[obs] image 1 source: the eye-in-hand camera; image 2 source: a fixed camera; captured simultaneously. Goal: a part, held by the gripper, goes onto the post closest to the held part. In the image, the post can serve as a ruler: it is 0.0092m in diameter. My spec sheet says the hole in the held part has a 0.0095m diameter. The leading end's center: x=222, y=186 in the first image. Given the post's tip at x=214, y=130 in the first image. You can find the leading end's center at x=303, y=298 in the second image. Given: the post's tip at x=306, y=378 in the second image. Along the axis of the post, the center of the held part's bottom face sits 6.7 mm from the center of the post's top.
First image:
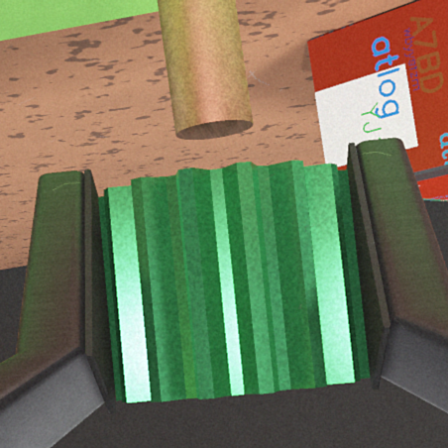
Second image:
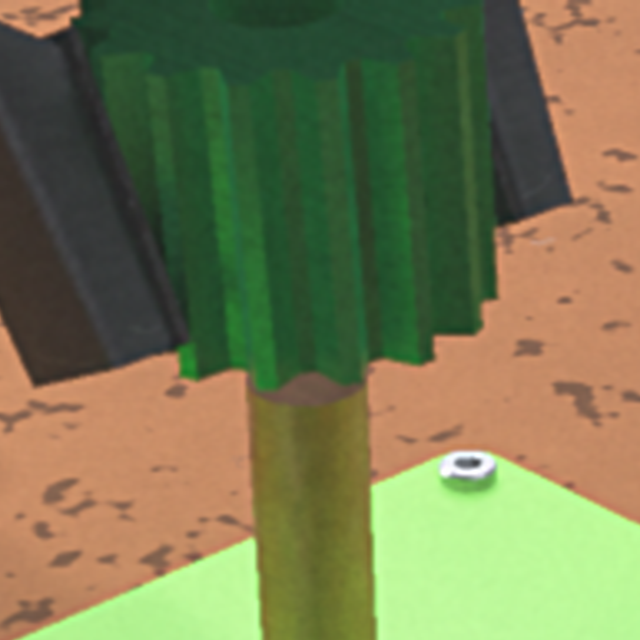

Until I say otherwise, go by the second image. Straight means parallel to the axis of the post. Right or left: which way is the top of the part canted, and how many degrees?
Left, 2 degrees

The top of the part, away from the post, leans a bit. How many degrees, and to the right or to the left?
2° to the left

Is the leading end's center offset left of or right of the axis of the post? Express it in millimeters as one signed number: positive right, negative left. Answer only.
+0.1

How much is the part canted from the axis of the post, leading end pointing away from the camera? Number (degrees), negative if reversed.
+1

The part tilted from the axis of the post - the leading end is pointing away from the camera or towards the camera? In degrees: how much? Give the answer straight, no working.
away, 1°
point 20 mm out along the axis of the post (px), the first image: x=238, y=299
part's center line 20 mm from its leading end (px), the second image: x=280, y=48
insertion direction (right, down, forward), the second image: [-0.04, 0.84, 0.54]
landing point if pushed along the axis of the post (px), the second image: x=307, y=378
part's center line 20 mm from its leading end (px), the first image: x=239, y=357
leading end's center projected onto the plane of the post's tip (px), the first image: x=214, y=130
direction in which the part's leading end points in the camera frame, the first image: [-0.09, -0.99, 0.08]
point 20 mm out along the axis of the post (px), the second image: x=294, y=131
